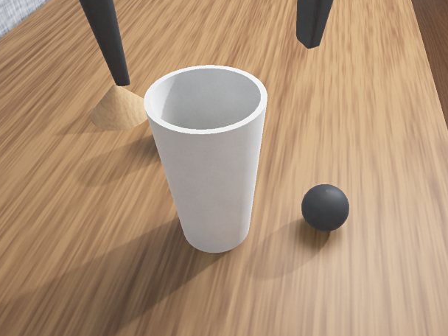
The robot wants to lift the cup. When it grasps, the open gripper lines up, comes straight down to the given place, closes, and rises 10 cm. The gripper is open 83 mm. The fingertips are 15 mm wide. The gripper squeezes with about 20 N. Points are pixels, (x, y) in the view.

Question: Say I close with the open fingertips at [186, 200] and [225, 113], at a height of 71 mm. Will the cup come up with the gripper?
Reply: Yes.
